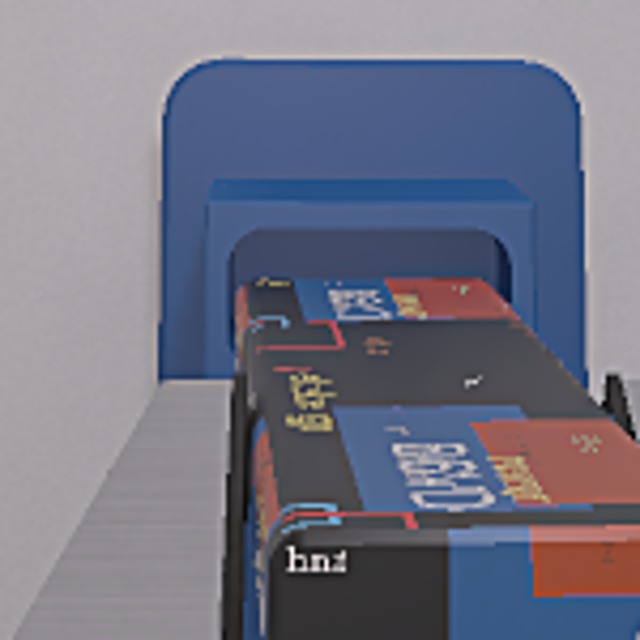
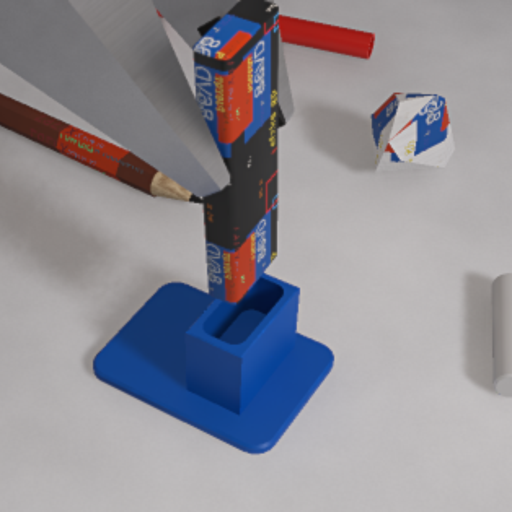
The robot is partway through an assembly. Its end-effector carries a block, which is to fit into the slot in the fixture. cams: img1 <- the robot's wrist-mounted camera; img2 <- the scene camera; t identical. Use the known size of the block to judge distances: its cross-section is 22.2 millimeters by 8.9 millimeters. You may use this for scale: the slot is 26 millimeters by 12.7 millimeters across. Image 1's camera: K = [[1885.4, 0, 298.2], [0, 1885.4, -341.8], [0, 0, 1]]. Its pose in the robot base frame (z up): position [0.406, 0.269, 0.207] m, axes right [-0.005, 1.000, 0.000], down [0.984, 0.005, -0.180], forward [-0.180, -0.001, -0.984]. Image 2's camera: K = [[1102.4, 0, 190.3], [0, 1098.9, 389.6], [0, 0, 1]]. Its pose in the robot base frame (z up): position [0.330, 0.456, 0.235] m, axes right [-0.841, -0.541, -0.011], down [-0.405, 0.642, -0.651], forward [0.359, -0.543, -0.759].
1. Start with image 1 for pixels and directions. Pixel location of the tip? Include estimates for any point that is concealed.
(365, 332)
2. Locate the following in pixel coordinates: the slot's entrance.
(369, 300)
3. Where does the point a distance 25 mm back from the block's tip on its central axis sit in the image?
(396, 399)
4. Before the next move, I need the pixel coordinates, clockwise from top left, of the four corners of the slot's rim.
(228, 227), (511, 228), (513, 373), (226, 372)
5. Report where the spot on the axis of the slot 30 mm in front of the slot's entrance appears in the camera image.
(384, 361)
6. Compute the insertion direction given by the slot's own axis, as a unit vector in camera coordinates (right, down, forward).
[0.00, 0.18, 0.98]
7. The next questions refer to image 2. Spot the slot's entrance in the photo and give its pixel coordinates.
(243, 308)
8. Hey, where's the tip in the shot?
(243, 274)
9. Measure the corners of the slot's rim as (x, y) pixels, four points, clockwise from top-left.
(248, 271), (288, 288), (238, 348), (197, 329)
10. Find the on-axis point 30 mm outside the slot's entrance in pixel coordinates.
(246, 222)
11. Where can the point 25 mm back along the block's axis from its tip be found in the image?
(241, 201)
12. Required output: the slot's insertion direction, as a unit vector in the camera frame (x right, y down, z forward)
[0.01, 0.65, 0.76]
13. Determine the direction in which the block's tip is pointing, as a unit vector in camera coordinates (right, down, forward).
[0.06, 0.62, 0.78]
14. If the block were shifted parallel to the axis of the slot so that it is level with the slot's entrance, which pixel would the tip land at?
(242, 305)
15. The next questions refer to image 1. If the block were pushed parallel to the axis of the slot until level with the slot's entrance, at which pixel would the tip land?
(360, 310)
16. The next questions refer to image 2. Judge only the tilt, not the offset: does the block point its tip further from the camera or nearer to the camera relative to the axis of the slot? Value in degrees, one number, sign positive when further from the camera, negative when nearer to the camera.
2
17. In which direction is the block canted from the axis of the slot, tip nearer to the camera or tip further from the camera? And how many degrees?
2 degrees further
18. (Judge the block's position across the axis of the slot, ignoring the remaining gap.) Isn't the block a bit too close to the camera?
No
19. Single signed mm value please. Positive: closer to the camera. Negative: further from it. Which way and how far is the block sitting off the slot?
-1.2
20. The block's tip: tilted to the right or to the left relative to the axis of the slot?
Right
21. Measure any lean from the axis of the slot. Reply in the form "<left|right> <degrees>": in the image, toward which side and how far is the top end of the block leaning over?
left 3
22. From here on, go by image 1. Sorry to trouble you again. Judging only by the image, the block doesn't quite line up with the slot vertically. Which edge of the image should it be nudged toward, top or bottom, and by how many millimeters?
Top, 0.9 mm
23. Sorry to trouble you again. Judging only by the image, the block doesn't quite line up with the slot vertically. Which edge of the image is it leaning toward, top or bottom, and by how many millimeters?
Bottom, 0.9 mm
